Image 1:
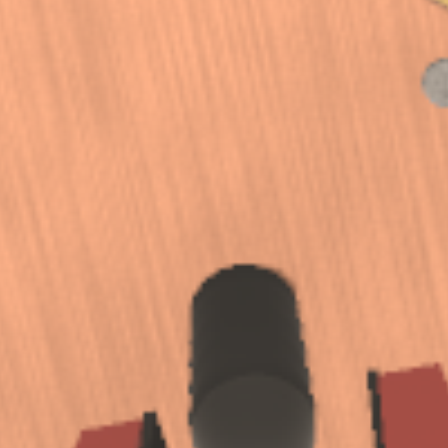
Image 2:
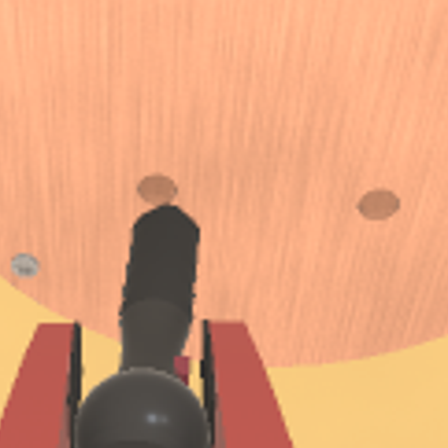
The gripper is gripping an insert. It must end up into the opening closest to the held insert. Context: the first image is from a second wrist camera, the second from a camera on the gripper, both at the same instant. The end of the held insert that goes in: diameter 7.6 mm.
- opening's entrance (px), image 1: [265, 295]
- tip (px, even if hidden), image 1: [242, 296]
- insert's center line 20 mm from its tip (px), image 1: [249, 378]
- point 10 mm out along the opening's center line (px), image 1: [268, 327]
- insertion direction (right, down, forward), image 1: [-0.04, -0.15, 0.99]
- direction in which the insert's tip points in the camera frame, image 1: [-0.06, -0.22, 0.97]
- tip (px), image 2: [167, 219]
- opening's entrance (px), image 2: [157, 190]
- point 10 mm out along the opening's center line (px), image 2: [153, 224]
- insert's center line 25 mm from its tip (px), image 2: [157, 304]
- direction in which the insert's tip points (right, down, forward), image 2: [0.11, -0.73, 0.68]
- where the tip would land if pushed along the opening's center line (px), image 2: [169, 201]
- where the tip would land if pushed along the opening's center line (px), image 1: [242, 280]
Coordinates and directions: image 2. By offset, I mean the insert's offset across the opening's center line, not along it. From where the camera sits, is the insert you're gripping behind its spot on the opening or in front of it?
Behind
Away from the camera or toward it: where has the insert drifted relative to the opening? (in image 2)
Away from it
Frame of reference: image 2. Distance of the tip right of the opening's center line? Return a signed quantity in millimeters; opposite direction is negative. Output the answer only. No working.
2.7
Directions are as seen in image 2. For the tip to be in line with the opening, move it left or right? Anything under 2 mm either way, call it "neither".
left
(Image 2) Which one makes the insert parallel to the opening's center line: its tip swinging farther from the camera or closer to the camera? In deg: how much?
4° closer
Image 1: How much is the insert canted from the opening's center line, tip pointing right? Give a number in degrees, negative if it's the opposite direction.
-1
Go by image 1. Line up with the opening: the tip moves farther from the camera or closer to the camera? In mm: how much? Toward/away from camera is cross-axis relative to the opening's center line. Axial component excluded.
2.3 mm farther
